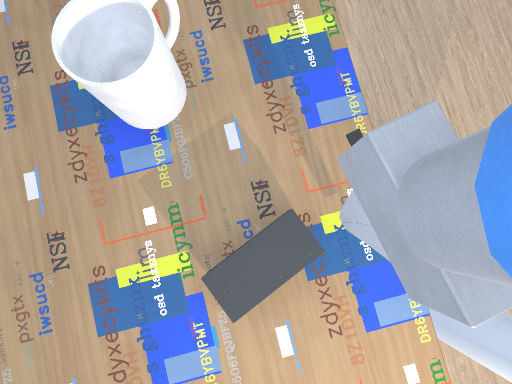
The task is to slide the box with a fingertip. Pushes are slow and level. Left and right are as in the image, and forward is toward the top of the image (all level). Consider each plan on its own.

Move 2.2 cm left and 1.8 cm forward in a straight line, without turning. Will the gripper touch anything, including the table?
No

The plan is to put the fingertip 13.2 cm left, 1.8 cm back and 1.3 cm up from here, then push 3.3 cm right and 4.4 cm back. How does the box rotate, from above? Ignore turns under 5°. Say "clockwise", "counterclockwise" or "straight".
counterclockwise

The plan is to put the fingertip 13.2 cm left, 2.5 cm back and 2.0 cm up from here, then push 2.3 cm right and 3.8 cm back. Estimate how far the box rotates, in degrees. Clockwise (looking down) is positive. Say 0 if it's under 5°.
-33

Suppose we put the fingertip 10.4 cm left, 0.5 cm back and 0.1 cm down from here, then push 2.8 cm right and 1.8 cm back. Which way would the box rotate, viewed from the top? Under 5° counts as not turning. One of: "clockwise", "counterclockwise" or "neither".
clockwise

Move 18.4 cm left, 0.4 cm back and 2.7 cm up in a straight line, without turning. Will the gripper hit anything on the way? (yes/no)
yes

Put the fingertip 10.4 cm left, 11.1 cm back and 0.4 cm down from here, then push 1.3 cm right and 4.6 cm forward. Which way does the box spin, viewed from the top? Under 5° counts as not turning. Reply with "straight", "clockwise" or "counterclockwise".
clockwise

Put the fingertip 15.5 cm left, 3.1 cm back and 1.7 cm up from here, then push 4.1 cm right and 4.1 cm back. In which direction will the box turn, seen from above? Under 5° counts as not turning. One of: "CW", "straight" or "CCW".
CCW

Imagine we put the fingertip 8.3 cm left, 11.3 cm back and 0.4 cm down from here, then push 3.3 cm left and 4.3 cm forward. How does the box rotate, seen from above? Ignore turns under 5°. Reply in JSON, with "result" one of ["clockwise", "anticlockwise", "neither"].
{"result": "clockwise"}

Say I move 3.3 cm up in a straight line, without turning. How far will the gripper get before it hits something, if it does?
All the way

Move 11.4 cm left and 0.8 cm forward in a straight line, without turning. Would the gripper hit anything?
Yes.

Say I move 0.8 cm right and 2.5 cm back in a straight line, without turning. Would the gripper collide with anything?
No

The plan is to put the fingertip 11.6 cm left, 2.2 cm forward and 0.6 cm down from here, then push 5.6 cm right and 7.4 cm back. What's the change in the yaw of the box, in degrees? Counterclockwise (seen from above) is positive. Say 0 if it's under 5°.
-49
